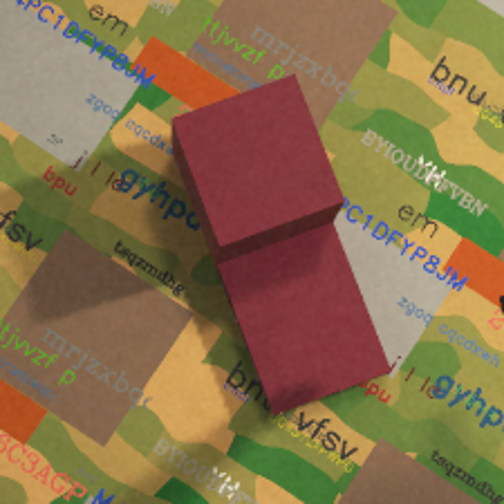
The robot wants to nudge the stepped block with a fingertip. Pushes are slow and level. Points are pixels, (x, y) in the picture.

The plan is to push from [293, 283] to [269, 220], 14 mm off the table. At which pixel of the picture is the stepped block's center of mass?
[265, 207]

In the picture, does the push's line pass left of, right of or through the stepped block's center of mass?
Through it

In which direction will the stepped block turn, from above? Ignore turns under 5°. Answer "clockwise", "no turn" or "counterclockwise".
no turn
